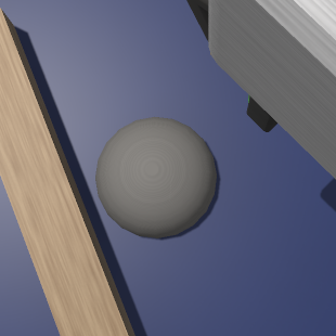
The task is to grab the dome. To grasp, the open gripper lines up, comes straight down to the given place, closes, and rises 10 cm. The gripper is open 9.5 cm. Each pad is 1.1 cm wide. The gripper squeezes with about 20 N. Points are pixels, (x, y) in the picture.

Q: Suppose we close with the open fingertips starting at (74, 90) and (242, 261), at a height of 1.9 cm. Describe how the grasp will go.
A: It slips out of the fingers as they lift.
